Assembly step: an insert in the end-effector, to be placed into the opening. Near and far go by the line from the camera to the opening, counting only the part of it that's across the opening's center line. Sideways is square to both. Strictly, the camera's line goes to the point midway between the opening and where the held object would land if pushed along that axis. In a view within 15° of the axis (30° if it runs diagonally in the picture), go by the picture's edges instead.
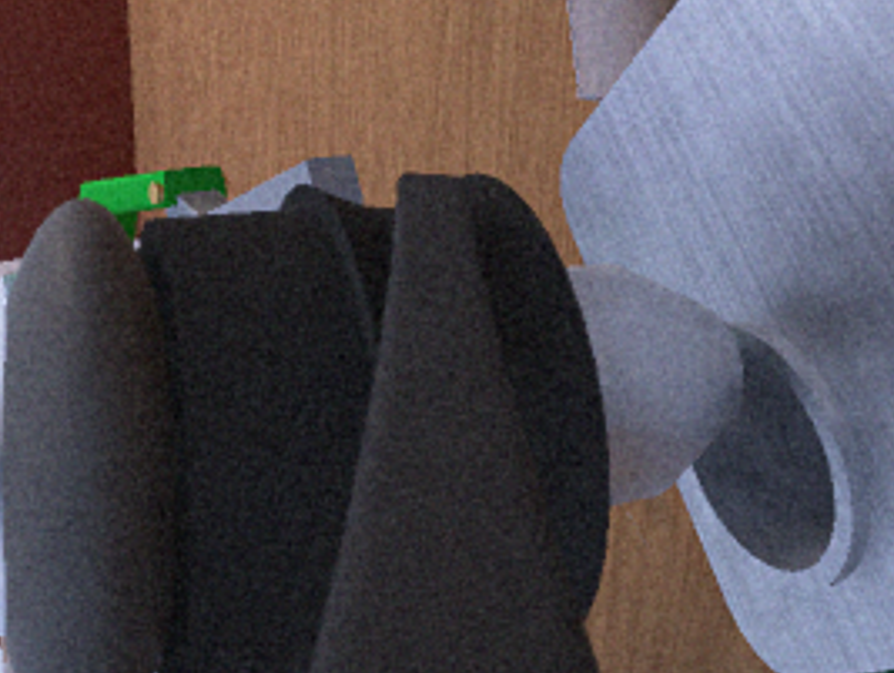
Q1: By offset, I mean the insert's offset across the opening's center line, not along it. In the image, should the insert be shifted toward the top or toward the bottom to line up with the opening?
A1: Toward the bottom

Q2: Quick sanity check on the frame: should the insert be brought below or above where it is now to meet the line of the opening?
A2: Below

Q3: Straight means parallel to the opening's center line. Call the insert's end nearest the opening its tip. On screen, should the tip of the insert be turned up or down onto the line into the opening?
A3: up

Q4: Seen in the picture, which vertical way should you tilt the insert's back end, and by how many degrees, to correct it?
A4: Down, 5°

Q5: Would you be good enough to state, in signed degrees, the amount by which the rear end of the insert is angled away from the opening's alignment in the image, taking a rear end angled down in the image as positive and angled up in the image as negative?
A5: -5°
